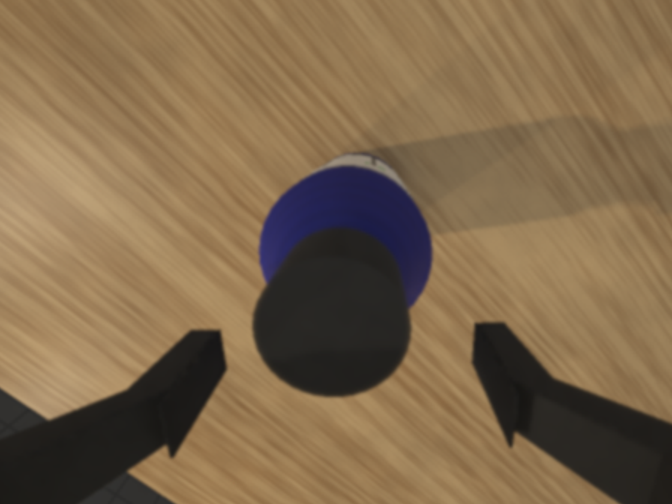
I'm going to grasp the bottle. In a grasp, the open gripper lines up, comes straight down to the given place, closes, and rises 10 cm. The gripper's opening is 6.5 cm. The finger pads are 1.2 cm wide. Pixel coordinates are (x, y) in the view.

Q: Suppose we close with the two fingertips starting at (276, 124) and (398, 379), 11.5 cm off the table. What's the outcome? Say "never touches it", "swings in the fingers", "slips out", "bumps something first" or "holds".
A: holds
